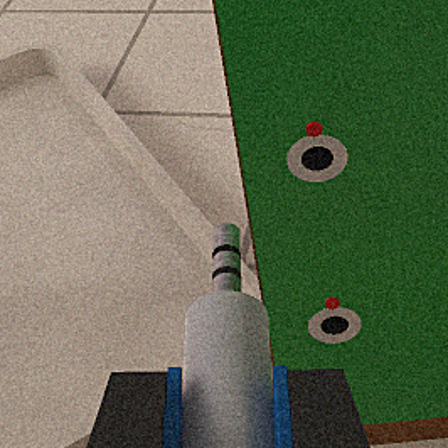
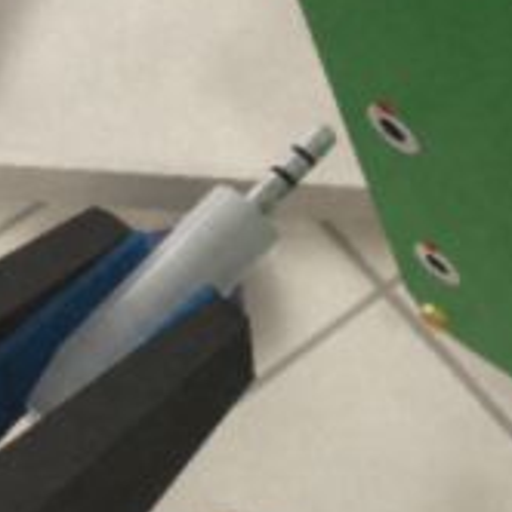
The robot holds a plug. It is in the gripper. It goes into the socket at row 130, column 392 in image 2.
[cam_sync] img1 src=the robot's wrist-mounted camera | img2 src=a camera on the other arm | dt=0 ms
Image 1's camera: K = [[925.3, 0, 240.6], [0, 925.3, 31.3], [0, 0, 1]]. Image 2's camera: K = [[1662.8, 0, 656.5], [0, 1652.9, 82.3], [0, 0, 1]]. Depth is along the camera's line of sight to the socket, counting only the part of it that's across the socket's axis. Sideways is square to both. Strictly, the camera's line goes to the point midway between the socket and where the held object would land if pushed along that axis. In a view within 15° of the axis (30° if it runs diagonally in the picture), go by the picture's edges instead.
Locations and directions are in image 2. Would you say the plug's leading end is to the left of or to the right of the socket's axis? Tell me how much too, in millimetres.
Left, 5.3 mm
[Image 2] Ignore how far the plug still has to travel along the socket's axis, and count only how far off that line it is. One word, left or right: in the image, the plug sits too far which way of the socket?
left
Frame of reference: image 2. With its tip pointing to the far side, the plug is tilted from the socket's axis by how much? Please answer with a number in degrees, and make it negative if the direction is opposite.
-1
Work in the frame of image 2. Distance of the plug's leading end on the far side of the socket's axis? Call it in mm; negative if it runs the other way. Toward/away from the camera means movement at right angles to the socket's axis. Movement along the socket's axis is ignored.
+15.1
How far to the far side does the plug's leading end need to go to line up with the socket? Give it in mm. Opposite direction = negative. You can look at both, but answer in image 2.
-15.1
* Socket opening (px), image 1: (317,158)
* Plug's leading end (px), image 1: (226,229)
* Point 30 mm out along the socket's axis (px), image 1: (347,365)
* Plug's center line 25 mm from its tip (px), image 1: (227,402)
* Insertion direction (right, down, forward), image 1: [-0.03, -0.54, 0.84]
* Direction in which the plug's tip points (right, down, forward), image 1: [-0.02, -0.56, 0.83]
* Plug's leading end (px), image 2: (329,130)
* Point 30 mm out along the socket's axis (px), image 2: (206,326)
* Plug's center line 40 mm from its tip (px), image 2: (85,382)
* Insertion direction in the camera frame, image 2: [0.58, -0.68, 0.45]
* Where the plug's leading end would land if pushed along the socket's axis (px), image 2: (329,129)
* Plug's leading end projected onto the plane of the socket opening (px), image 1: (226,228)
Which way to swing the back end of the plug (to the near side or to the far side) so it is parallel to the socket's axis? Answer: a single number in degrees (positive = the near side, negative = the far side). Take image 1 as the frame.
+1
